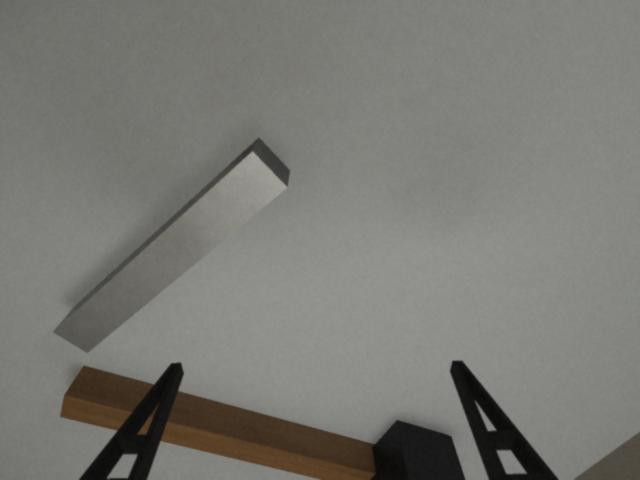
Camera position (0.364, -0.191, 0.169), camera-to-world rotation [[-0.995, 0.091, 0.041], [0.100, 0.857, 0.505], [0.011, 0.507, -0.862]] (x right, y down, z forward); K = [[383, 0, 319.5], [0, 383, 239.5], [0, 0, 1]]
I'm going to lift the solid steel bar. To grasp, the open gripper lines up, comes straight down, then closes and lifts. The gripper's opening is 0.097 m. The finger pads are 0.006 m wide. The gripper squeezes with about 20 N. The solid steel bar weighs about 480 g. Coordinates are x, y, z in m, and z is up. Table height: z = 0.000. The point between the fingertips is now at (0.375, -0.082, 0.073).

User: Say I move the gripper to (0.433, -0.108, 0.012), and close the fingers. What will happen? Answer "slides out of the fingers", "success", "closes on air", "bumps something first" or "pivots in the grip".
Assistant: pivots in the grip
